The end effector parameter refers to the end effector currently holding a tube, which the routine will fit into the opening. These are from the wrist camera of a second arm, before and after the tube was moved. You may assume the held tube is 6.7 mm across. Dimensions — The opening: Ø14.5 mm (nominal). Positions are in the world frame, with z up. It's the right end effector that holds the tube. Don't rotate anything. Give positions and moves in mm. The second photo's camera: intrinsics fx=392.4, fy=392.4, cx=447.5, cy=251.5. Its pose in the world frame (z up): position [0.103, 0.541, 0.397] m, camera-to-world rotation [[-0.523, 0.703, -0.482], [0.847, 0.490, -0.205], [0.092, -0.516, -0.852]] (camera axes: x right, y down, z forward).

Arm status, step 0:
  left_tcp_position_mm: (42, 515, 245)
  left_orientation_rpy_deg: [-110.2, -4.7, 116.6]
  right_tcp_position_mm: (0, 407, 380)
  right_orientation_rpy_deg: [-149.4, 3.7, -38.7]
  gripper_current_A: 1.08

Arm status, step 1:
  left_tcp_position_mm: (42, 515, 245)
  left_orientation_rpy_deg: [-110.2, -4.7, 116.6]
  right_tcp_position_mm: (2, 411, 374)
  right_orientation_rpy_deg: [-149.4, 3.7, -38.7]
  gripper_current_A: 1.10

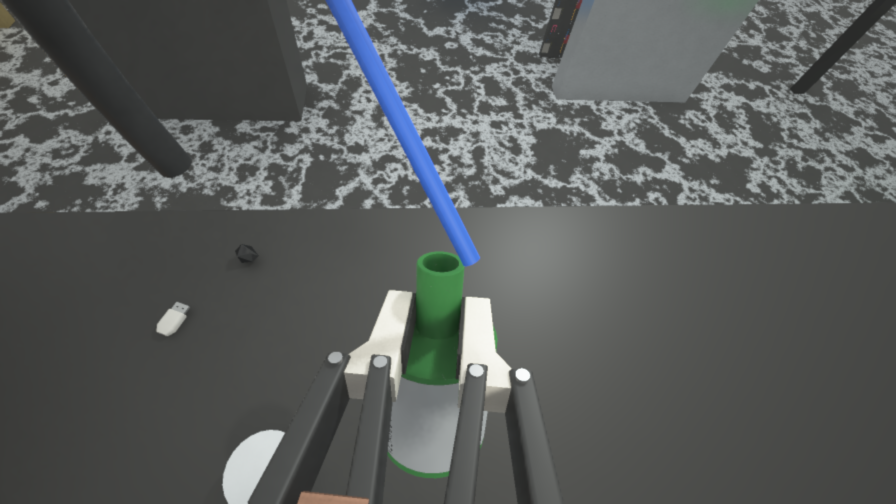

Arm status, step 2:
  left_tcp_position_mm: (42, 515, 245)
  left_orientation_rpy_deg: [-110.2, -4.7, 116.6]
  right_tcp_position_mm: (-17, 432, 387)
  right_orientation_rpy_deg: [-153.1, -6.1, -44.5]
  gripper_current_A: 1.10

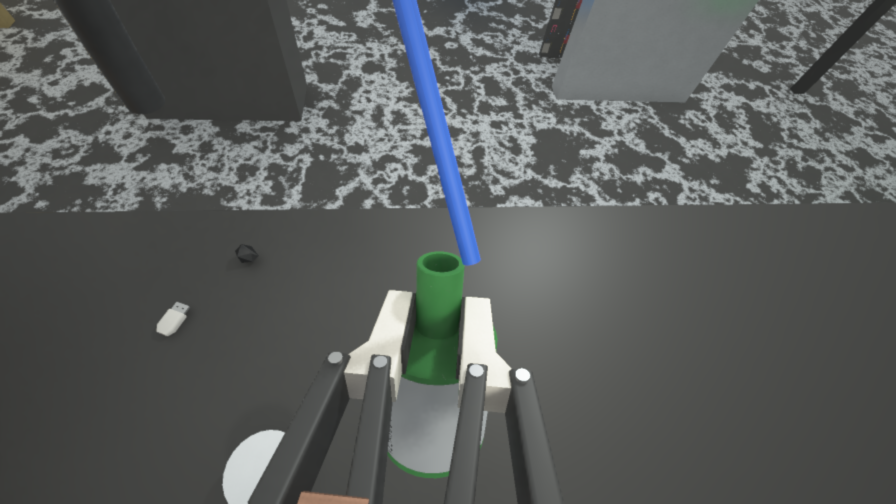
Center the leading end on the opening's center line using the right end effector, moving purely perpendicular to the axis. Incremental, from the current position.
(-2, -14, -5)

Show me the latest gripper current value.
1.10 A

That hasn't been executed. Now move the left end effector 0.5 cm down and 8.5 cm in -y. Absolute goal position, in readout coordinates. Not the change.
(42, 430, 240)
